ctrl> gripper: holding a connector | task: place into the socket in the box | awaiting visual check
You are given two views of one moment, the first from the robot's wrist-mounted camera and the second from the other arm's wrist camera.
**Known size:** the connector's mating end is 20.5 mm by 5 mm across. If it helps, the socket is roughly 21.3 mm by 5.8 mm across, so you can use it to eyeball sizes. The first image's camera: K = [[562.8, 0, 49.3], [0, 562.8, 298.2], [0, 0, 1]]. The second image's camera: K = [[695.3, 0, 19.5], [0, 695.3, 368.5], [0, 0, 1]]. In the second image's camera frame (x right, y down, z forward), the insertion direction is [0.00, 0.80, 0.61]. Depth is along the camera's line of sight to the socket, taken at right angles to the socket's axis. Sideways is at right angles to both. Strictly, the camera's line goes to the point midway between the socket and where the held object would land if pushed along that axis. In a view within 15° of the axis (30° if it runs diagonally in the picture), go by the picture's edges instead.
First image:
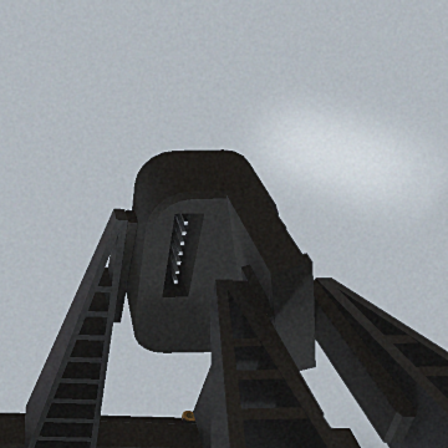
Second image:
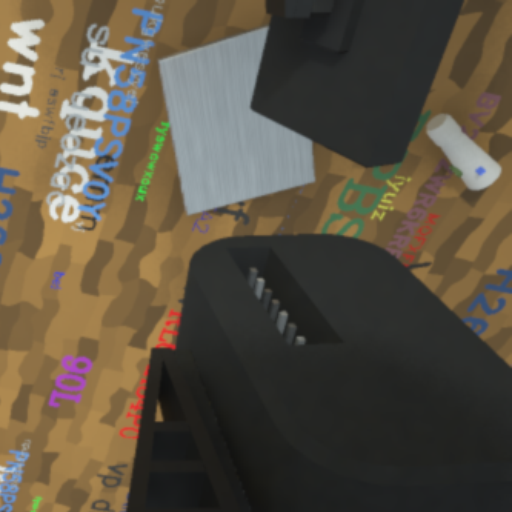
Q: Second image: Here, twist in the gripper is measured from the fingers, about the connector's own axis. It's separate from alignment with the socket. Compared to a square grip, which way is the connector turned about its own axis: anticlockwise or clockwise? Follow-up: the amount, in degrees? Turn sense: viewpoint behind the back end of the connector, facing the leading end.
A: anticlockwise, 18°

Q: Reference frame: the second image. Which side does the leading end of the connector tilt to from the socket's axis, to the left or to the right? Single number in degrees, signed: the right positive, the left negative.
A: -2

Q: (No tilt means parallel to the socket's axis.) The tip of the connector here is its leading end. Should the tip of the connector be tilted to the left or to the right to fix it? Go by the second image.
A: The tip should be tilted to the right.

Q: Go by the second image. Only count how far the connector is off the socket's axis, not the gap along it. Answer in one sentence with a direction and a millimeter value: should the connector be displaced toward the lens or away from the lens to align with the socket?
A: It should be displaced 15 mm toward the lens.

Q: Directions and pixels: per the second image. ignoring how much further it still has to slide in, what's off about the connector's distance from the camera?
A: it's too far

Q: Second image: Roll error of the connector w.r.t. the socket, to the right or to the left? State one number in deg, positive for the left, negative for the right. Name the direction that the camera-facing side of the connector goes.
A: -18

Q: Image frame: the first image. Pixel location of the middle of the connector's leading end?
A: (247, 238)

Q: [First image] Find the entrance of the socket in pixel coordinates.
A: (182, 257)

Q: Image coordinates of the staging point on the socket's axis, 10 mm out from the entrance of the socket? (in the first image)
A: (192, 288)

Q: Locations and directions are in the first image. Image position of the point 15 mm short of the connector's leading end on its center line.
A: (278, 293)

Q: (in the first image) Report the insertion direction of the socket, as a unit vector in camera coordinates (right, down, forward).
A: [-0.02, -0.64, 0.77]

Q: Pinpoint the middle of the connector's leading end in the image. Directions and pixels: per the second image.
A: (319, 135)

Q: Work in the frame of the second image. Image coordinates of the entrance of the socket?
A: (278, 290)

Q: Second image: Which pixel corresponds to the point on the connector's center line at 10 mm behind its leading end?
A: (346, 44)

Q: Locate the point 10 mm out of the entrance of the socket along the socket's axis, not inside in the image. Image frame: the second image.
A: (300, 208)

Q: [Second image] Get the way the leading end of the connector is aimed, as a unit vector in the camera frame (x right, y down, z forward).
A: [-0.04, 0.79, 0.61]

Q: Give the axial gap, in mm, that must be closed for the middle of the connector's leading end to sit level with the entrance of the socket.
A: 13 mm

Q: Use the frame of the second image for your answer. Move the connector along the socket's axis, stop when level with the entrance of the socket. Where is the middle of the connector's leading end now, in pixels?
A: (292, 235)

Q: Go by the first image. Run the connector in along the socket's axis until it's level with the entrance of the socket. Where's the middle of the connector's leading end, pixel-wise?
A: (227, 200)
